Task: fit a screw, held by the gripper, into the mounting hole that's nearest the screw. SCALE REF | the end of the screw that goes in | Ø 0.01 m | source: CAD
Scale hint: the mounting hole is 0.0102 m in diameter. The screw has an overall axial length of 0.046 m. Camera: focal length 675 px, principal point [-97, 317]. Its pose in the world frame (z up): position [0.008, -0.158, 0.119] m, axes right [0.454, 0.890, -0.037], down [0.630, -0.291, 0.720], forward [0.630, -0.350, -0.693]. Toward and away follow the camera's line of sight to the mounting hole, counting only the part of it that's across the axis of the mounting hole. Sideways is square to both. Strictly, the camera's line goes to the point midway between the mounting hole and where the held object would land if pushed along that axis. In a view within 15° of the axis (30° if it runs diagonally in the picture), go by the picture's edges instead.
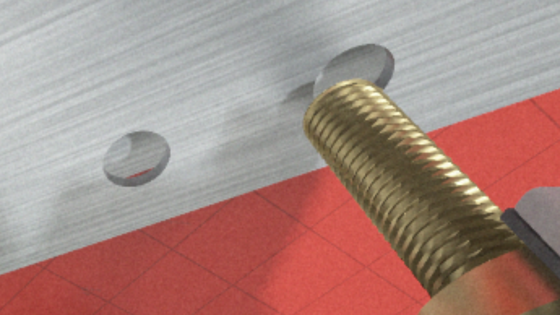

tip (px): [339, 111]
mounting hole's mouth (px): [353, 79]
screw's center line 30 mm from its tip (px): [466, 255]
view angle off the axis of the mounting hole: 39°
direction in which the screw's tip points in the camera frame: [0.00, -0.72, 0.69]
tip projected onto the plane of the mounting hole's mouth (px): [323, 90]
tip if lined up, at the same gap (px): [371, 99]
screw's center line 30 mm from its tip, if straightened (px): [455, 254]
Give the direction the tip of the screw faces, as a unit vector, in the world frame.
[-0.02, -0.03, -1.00]
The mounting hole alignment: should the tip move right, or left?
right
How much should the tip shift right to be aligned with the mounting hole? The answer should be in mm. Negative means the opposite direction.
3
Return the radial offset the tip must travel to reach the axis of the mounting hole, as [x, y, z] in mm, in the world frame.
[0.0, 3.8, 0.0]
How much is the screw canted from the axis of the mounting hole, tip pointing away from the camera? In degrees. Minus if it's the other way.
-2
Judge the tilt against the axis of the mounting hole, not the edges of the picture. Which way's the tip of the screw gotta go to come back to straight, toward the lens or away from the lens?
Away
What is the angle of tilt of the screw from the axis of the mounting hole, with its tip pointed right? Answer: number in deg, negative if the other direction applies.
-1
